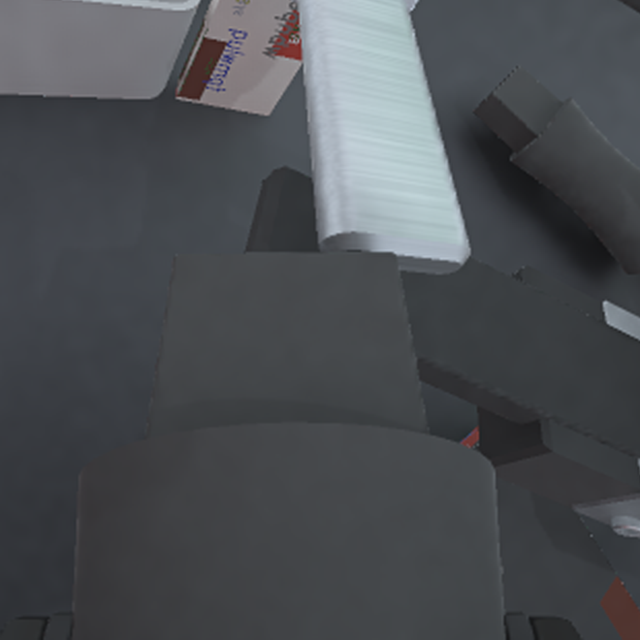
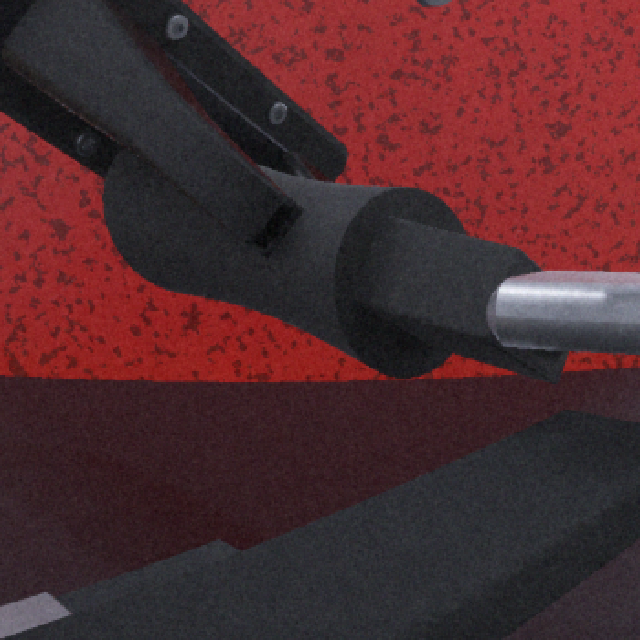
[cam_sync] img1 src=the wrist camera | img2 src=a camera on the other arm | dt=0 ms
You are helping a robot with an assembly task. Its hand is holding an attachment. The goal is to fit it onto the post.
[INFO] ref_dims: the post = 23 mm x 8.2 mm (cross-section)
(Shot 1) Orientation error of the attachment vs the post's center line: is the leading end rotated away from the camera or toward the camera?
Away
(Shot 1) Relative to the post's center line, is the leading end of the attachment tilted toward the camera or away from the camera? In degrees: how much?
Away, 12°
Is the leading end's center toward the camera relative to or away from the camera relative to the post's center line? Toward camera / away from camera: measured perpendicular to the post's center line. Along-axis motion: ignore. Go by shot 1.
Toward
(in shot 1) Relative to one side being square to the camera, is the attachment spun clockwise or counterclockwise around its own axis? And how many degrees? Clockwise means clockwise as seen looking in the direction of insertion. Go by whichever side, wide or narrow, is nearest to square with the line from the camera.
0°
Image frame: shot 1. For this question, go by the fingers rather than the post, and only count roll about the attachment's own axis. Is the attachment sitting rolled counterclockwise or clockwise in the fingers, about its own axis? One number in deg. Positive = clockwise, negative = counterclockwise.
0
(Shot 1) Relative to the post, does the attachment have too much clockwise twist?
No.
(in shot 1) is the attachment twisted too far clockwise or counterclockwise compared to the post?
counterclockwise
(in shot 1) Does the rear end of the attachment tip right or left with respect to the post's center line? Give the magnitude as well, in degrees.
Left, 1°
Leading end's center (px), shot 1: (285, 281)
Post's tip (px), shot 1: (398, 262)
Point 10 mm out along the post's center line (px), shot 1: (412, 342)
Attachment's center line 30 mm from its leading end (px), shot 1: (288, 591)
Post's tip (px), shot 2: (518, 305)
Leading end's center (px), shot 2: (540, 322)
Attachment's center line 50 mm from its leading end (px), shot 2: (278, 245)
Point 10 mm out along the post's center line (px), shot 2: (445, 301)
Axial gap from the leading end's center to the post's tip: 2.5 mm
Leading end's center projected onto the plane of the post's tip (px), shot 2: (557, 323)
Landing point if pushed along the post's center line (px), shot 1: (284, 262)
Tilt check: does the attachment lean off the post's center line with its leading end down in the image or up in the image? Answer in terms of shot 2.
Down
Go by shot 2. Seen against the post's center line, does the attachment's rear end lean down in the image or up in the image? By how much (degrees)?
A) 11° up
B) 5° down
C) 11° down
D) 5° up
A
